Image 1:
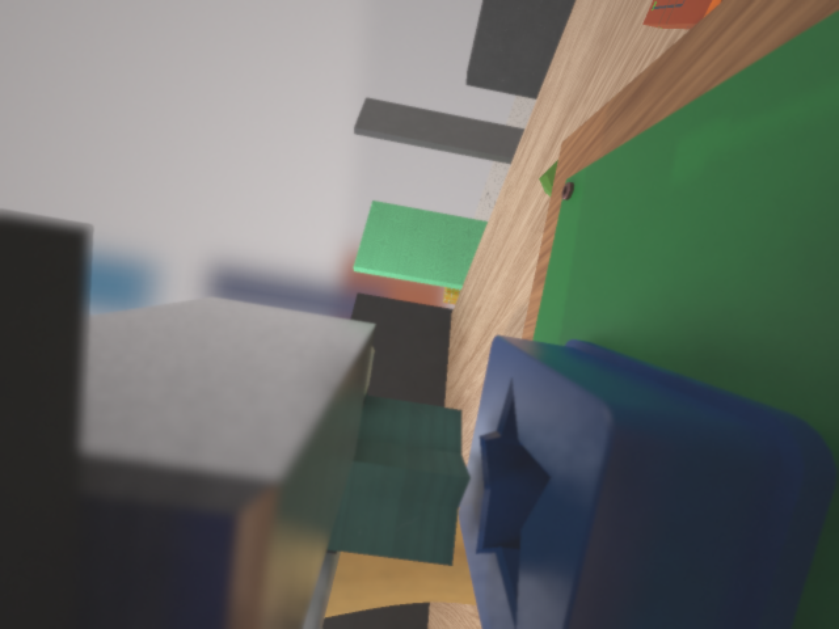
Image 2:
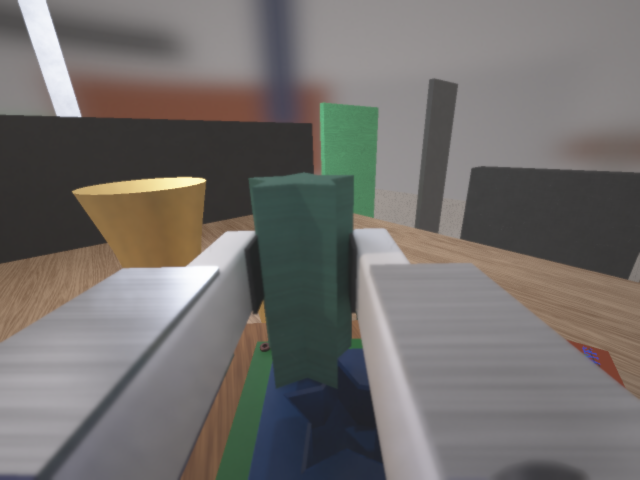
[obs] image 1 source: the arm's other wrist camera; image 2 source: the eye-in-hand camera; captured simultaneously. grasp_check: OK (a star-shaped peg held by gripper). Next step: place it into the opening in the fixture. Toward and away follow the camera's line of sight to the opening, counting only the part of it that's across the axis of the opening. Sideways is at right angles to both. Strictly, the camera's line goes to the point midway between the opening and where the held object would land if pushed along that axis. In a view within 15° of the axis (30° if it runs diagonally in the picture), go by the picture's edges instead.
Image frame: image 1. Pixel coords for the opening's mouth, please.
(501, 485)
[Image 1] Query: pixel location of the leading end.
(453, 481)
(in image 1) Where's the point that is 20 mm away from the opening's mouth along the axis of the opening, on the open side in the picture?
(395, 470)
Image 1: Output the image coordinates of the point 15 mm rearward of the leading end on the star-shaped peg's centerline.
(390, 472)
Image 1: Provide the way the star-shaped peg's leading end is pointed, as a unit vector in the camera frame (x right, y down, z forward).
[0.98, 0.17, 0.05]
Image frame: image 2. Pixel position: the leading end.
(309, 356)
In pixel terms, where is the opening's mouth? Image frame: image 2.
(342, 410)
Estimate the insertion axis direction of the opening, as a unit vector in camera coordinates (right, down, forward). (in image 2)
[0.03, 0.94, 0.34]
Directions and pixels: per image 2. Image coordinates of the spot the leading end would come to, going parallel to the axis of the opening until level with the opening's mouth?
(309, 367)
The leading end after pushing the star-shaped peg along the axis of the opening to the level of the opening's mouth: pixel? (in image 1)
(473, 484)
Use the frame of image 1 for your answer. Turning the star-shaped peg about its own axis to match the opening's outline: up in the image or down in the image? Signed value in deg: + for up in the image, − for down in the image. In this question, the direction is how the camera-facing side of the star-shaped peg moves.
2
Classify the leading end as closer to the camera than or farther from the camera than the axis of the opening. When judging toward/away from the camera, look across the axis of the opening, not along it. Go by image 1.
Farther
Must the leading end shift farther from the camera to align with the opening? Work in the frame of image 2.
No
